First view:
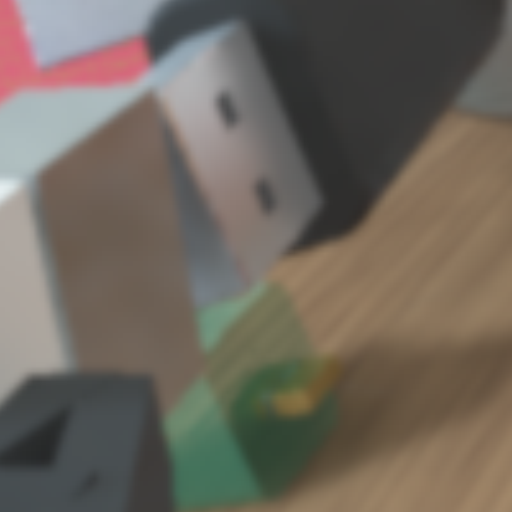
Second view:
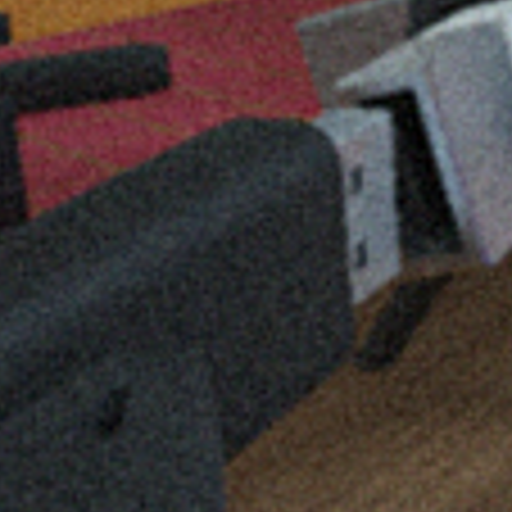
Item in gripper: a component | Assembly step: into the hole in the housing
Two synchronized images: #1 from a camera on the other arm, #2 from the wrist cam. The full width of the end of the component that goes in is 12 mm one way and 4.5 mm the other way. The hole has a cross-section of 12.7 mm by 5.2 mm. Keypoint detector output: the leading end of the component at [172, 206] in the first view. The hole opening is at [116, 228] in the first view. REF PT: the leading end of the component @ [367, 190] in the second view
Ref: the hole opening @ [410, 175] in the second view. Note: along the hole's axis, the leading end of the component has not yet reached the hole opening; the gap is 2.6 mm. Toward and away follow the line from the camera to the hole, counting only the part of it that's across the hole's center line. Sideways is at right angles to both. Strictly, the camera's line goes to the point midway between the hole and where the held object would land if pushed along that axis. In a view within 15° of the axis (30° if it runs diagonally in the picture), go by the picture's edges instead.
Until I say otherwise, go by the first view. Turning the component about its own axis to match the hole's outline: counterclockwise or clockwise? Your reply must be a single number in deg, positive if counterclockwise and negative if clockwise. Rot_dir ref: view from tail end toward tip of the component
15
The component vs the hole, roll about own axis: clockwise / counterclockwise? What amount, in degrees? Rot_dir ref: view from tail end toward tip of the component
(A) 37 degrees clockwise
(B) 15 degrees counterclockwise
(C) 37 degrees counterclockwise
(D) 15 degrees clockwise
D
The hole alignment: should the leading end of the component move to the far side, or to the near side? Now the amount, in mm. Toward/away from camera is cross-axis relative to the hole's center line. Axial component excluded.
1.9 mm to the far side
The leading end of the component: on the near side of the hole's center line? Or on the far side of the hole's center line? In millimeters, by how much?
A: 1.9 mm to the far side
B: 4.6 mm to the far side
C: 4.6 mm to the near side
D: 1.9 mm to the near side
D
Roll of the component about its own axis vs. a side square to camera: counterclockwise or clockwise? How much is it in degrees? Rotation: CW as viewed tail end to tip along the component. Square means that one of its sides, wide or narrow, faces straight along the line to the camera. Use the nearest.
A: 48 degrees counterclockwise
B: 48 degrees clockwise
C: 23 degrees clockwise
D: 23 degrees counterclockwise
D
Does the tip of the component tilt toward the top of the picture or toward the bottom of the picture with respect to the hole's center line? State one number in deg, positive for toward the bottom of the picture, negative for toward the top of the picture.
3
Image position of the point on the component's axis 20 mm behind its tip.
[298, 76]
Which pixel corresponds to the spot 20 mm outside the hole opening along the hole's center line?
[260, 106]
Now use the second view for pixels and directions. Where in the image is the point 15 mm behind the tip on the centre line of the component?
[261, 259]
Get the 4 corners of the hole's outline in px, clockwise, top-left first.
[353, 99], [414, 85], [467, 251], [407, 263]
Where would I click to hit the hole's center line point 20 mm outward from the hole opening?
[269, 280]
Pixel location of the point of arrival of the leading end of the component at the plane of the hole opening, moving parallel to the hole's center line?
[384, 179]
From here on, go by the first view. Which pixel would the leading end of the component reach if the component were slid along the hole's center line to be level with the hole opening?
[152, 225]
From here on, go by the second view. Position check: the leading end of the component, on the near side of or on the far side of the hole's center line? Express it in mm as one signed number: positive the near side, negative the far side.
-2.0
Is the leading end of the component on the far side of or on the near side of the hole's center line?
far side
